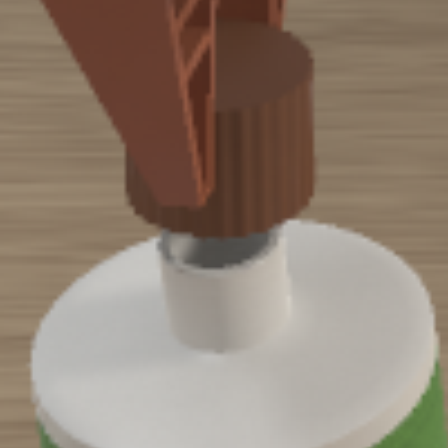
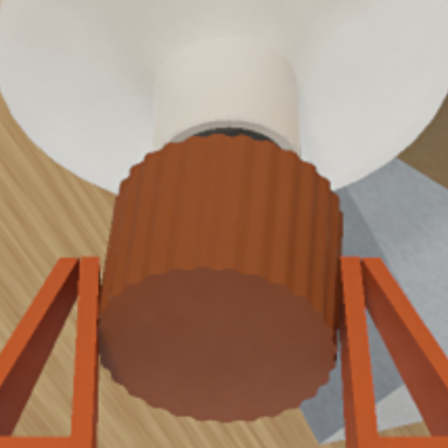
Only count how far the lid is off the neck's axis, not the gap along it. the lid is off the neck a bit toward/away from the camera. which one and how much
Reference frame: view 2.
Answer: toward, 0.7 mm
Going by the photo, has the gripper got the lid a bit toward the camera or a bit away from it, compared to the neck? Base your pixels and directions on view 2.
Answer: A bit toward the camera, 0.7 mm.
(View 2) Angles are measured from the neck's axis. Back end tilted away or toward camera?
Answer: toward
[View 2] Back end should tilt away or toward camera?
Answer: away
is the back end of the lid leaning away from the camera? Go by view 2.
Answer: no
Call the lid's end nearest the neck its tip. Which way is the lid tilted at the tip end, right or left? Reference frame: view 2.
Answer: Right
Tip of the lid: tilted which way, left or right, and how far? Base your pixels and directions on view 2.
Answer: 5° to the right
